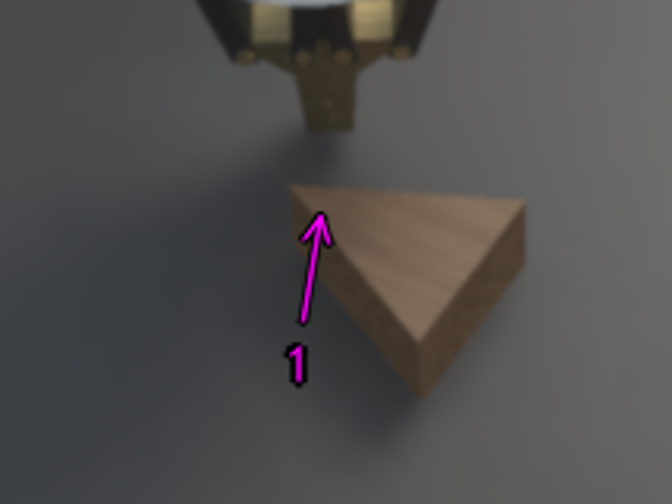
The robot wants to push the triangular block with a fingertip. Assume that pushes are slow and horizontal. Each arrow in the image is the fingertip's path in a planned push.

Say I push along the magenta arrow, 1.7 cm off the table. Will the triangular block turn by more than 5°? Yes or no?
Yes

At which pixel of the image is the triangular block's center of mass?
(412, 272)

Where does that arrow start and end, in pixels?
From (303, 321) to (320, 216)
